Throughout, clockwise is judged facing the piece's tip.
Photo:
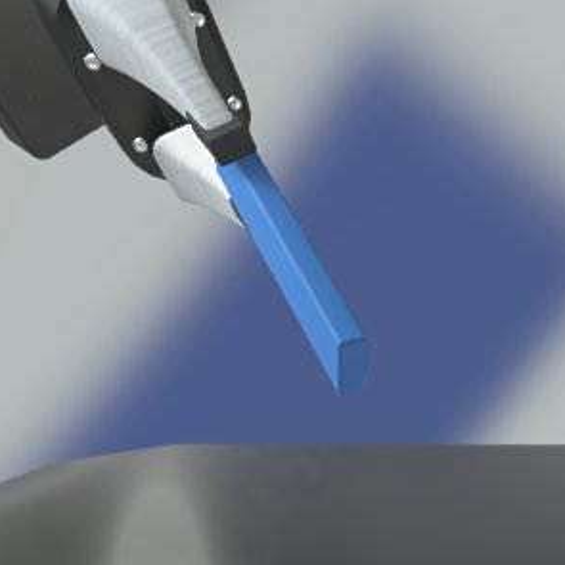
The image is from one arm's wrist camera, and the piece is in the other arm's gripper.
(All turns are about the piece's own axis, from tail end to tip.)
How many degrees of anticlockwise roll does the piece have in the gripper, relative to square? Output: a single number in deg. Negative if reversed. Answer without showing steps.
-15.6
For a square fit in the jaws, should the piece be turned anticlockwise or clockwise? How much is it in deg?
Anticlockwise, 15.6°
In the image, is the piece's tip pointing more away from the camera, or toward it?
Toward
